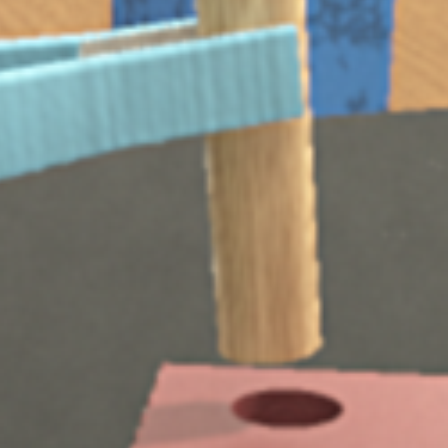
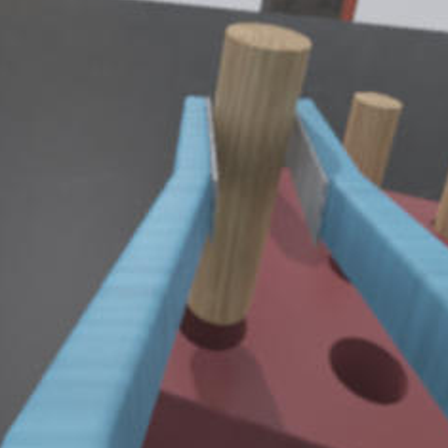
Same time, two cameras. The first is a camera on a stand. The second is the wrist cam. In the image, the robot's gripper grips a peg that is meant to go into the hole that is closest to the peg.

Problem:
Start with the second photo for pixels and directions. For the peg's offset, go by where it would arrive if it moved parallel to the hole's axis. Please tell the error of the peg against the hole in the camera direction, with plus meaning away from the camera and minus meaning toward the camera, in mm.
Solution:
-4 mm
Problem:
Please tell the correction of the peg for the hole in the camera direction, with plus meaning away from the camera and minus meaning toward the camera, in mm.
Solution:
+4 mm
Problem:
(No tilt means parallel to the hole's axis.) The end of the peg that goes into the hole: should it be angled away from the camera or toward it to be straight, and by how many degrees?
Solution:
Toward the camera, 5°
